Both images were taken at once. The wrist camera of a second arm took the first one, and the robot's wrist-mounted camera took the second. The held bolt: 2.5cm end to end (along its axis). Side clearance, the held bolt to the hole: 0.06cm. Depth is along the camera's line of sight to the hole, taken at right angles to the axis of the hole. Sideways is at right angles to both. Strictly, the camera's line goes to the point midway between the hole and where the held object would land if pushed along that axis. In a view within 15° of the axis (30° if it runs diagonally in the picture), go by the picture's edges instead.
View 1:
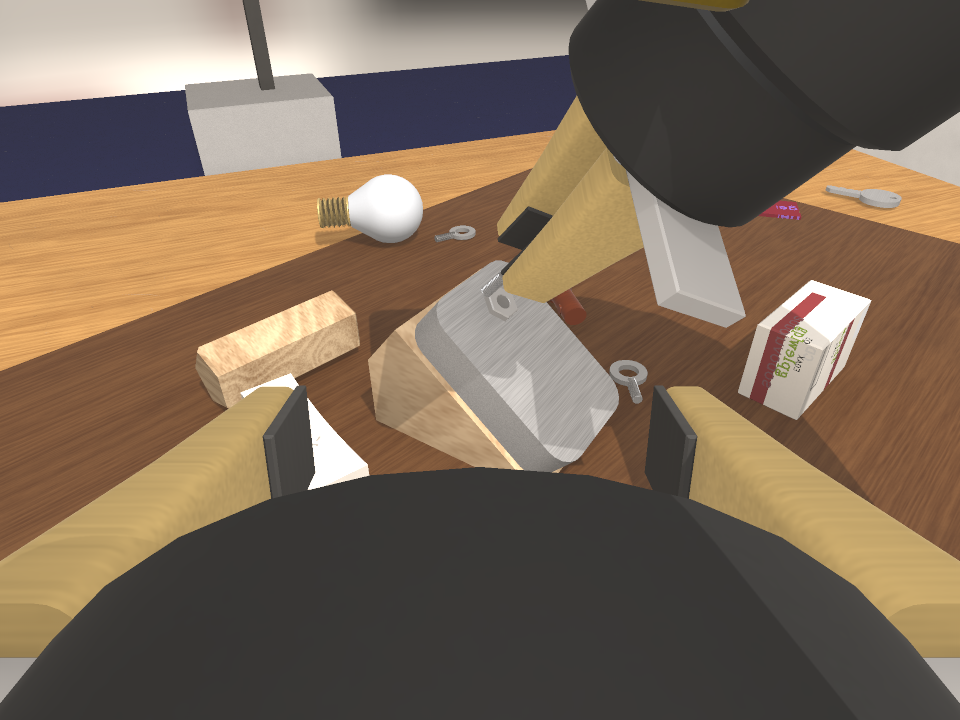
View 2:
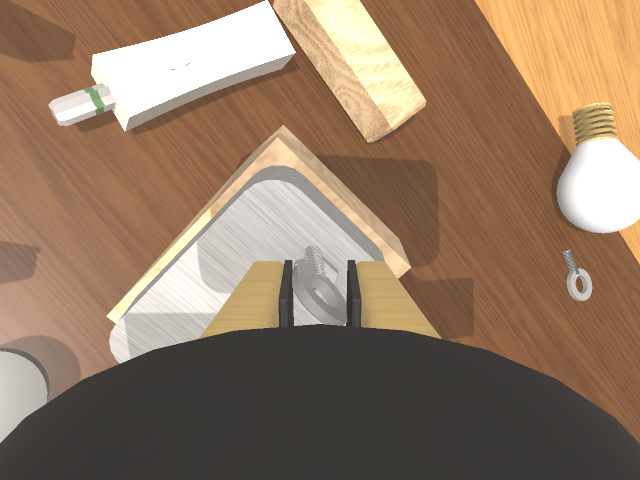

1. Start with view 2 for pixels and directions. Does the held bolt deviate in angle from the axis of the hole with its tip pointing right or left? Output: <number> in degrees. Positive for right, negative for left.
-5.9

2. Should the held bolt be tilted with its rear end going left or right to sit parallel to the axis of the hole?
Left

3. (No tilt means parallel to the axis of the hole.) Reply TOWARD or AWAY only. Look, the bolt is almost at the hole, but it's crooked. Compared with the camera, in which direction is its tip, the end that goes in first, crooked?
TOWARD

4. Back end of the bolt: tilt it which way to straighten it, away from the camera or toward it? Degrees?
Toward the camera, 7.7°

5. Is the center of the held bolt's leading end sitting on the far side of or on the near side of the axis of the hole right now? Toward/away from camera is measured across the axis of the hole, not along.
Near side

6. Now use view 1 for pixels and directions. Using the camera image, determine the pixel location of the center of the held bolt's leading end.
x=485, y=292

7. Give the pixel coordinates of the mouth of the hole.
x=503, y=301

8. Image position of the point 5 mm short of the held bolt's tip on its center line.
x=495, y=283

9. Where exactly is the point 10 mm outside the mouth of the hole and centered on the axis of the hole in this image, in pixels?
x=520, y=285

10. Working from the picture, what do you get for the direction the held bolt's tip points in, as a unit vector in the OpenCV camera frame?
[-0.62, 0.49, 0.62]

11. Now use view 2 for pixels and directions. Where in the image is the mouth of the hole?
x=313, y=281

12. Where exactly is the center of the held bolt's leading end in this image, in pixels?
x=312, y=251

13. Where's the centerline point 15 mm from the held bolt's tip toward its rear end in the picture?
x=318, y=288

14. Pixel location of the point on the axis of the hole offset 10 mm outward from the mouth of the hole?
x=313, y=301

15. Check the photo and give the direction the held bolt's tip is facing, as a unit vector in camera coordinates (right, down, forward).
[-0.10, -0.48, 0.87]

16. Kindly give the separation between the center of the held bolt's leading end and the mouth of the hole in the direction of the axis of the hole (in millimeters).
2

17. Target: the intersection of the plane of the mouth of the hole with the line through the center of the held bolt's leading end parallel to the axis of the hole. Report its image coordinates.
x=312, y=248

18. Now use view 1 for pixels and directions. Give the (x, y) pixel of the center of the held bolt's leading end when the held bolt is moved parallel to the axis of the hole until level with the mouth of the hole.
x=481, y=295
